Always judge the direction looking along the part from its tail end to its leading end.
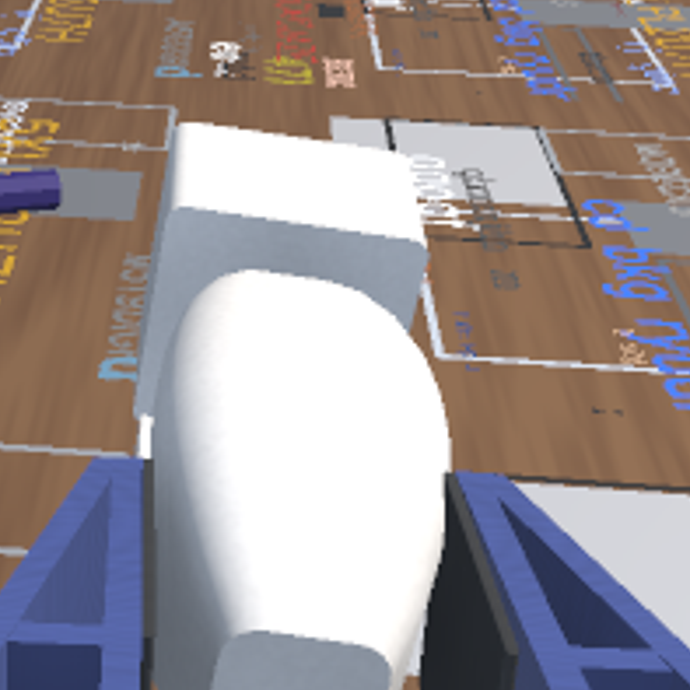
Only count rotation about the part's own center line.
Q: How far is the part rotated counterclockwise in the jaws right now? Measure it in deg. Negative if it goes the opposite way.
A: -6
